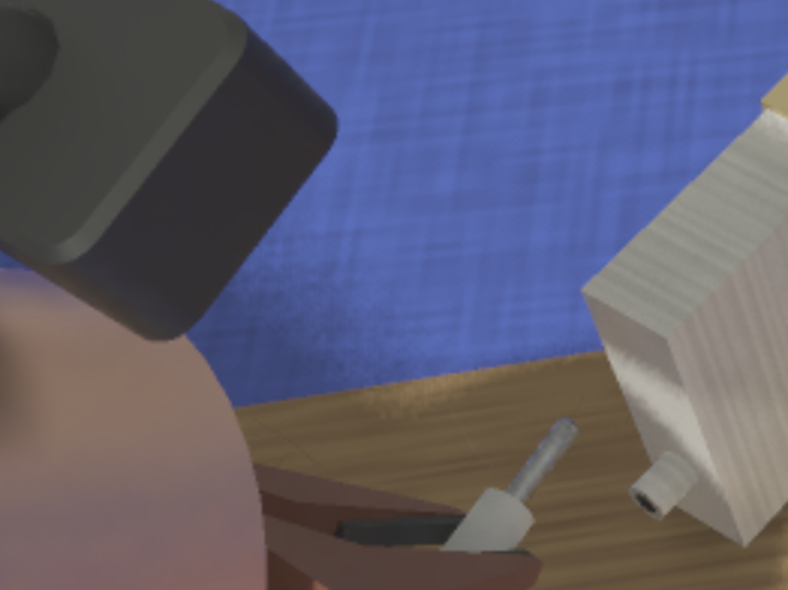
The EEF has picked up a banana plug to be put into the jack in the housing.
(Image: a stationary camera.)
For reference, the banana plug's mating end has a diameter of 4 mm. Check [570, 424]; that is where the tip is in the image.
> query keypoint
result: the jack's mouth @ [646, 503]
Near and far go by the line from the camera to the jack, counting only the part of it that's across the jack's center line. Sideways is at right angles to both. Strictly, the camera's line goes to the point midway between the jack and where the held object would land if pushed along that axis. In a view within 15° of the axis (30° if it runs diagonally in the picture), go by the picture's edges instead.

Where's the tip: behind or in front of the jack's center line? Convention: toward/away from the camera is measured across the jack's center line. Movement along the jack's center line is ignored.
In front

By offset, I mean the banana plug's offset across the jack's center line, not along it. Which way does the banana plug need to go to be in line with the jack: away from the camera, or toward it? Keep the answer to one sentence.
It needs to go away from the camera.

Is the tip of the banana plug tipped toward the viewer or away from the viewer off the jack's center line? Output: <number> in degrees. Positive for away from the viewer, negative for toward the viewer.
5.6

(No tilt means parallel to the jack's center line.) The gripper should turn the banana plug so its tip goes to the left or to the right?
So the tip goes to the right.

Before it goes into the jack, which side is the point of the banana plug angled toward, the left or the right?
It's angled toward the left.
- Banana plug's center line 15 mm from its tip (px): [519, 492]
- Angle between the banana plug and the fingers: 50.5°
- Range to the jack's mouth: 44.1 cm
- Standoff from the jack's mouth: 0.14 cm
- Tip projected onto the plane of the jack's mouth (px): [576, 418]
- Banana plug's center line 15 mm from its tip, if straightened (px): [508, 486]
